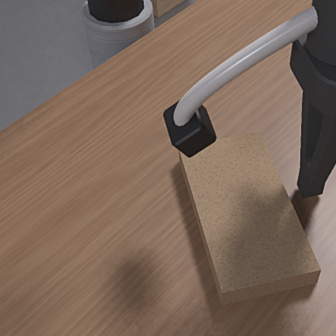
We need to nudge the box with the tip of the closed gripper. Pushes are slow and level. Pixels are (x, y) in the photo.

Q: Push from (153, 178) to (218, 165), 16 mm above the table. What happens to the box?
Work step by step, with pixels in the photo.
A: In the photo, it goes mostly right.
The center of mass is at (242, 209).
The push's line passes above the center of mass.
Pushing right, above the center of mass, turns it clockwise.
Answer: It slides, and turns clockwise by about 20° (seen from above).
